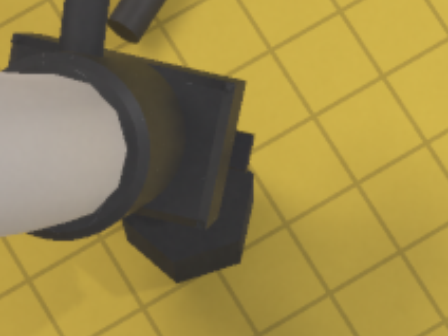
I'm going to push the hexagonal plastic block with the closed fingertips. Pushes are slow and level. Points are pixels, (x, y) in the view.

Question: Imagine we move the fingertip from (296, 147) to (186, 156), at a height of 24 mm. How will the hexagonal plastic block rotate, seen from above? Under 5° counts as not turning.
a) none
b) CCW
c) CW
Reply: b
